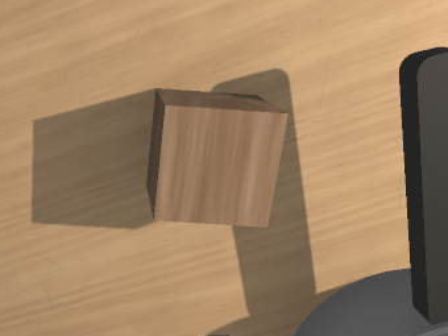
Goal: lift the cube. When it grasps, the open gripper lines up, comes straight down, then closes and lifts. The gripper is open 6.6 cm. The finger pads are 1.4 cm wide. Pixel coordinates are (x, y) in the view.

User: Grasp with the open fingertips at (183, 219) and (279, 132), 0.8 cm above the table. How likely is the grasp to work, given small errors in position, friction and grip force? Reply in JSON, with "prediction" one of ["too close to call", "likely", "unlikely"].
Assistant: {"prediction": "unlikely"}
